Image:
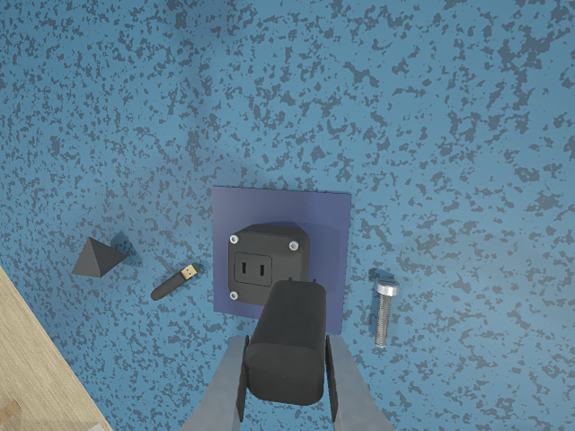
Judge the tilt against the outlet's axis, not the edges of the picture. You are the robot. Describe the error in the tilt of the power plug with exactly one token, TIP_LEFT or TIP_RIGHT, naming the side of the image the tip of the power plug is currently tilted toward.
TIP_LEFT
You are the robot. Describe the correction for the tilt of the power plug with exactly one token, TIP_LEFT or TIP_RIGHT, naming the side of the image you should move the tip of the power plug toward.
TIP_RIGHT
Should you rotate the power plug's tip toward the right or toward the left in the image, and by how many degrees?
Toward the right, 6°
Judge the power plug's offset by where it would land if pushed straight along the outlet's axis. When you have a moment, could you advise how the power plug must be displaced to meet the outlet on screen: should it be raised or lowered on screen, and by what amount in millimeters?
Lowered, 6 mm
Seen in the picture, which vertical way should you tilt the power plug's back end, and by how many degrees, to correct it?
Up, 6°
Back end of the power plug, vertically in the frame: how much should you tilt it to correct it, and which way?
6°, up
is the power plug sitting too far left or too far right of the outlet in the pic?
too far right
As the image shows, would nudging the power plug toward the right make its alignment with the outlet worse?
Yes
